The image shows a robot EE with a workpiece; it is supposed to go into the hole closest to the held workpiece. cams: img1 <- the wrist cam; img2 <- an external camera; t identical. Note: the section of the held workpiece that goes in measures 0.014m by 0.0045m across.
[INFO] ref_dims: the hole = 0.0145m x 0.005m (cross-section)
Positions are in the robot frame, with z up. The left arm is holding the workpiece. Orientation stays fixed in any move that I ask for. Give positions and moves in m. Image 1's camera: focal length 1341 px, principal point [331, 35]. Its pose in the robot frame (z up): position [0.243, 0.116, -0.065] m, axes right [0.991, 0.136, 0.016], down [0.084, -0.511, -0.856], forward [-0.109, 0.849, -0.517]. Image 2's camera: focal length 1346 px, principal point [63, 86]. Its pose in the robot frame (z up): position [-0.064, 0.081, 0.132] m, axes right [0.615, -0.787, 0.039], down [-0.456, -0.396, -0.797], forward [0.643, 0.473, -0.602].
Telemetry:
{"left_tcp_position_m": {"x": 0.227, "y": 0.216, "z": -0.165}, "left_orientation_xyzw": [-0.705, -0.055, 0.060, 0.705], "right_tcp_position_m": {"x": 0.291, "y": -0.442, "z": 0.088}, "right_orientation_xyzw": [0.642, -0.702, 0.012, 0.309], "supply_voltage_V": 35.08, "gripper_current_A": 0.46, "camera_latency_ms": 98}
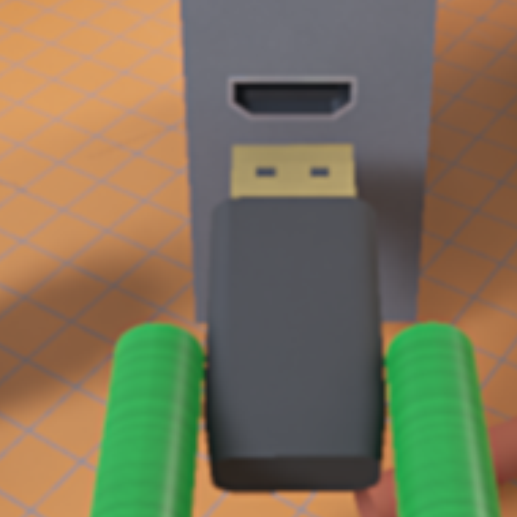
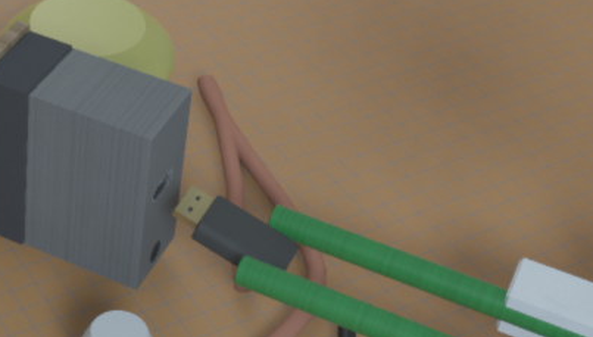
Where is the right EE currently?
{"x": 0.291, "y": -0.442, "z": 0.088}
